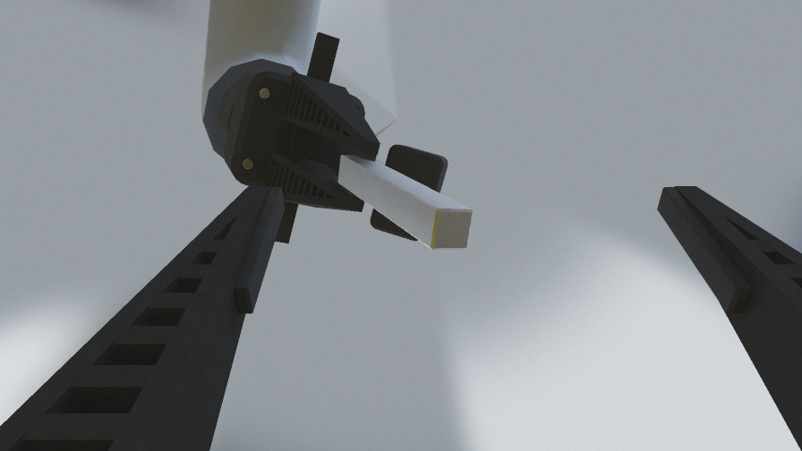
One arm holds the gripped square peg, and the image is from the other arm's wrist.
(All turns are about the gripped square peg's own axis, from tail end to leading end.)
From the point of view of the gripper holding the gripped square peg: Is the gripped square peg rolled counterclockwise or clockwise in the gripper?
Clockwise
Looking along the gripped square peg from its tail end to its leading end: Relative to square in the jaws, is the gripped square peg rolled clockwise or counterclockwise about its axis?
Clockwise
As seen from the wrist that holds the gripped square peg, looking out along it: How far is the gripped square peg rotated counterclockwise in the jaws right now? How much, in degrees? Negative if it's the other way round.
-9.6
